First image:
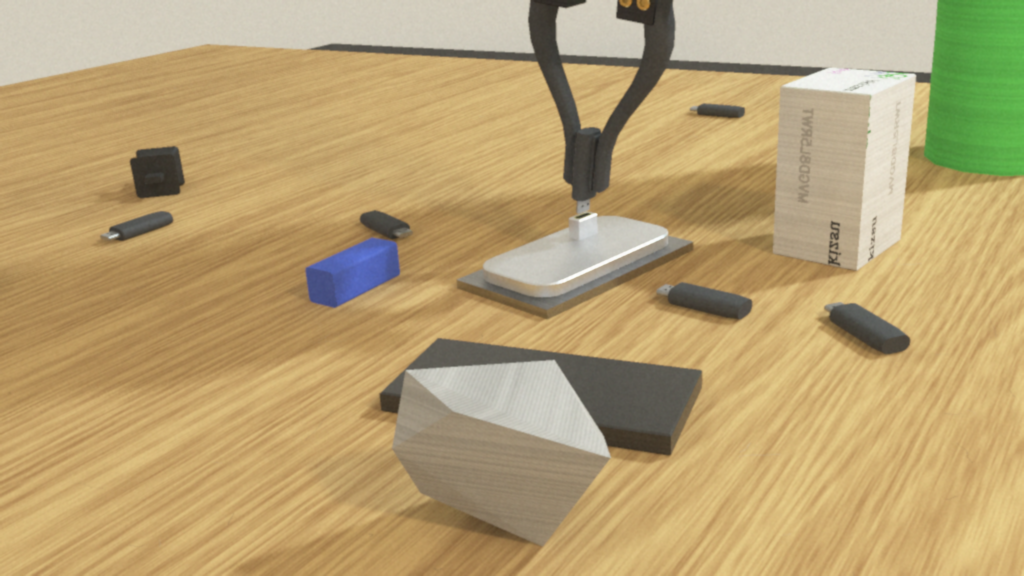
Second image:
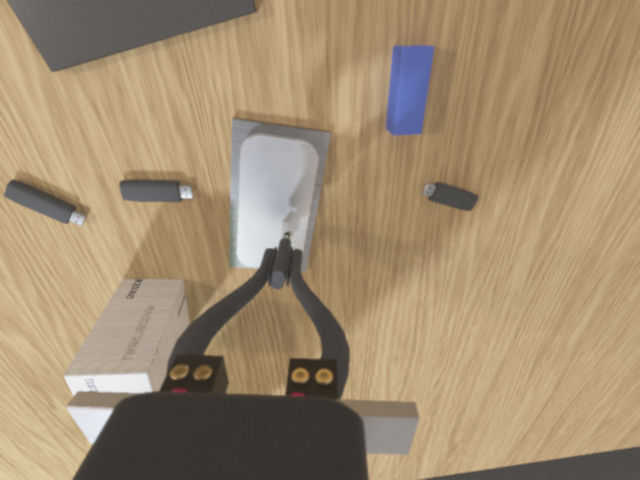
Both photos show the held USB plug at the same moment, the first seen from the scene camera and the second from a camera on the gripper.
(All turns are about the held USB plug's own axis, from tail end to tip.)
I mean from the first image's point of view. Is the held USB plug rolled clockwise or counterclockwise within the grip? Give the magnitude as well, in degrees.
clockwise, 8°
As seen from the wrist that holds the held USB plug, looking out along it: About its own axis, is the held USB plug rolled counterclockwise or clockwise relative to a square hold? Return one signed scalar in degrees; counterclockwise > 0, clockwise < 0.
-8
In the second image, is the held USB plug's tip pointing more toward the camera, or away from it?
away
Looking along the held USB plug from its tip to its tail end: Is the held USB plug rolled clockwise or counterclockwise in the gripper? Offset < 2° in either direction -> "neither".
counterclockwise
